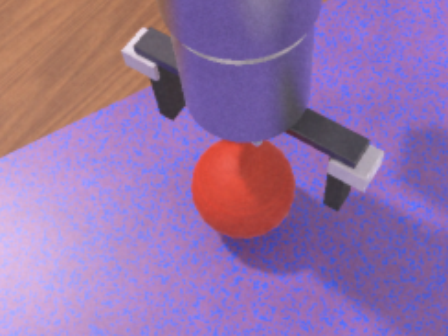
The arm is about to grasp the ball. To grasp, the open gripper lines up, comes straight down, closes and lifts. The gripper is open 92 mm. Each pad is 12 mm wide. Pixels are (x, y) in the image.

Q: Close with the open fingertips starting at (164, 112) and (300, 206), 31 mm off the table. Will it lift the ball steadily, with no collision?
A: Yes
